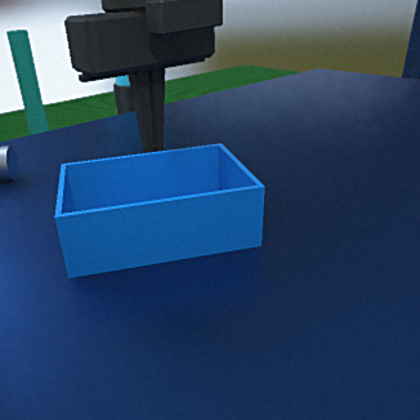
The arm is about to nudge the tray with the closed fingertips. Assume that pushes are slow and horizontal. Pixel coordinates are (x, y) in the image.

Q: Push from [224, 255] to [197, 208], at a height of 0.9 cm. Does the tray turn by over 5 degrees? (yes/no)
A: yes

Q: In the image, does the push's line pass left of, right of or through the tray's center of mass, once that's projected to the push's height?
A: Right of it

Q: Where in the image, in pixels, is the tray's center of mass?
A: [155, 209]
